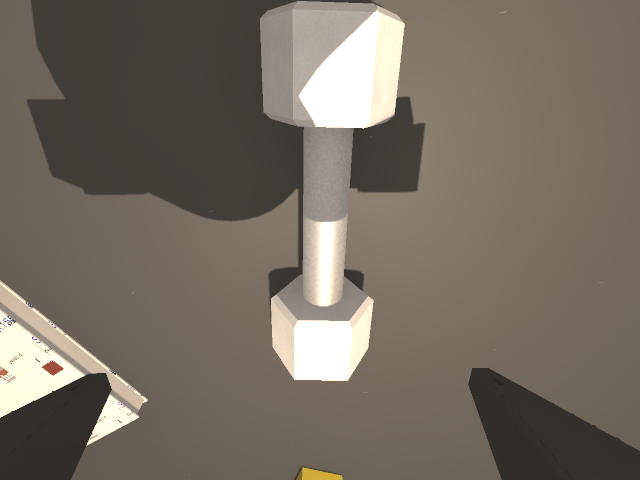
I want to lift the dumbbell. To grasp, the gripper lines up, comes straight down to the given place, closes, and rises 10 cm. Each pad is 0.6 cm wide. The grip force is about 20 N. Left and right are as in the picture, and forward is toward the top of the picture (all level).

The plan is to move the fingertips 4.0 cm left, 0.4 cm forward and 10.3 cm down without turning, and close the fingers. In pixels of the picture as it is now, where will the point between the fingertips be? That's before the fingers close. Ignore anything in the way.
(228, 222)

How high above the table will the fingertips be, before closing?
2.9 cm

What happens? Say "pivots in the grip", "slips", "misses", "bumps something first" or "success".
bumps something first
